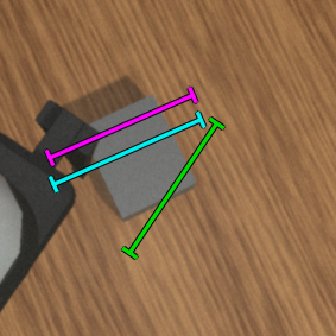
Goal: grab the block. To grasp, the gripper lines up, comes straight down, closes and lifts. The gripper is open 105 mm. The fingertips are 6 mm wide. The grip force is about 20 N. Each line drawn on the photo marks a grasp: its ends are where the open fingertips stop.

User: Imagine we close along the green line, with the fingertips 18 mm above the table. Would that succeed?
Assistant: No.
